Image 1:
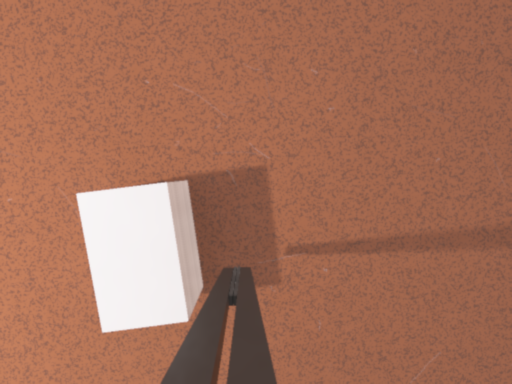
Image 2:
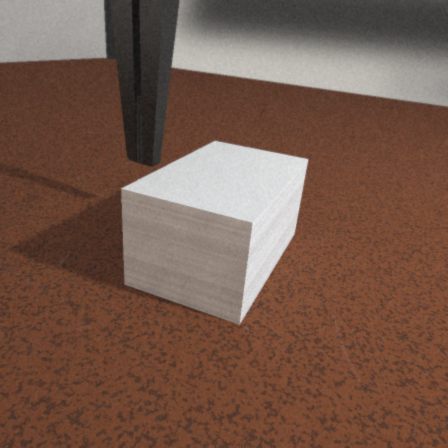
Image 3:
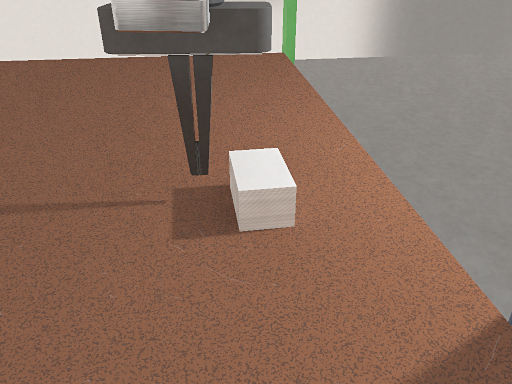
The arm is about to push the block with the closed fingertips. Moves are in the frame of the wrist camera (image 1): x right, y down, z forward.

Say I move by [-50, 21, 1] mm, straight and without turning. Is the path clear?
No
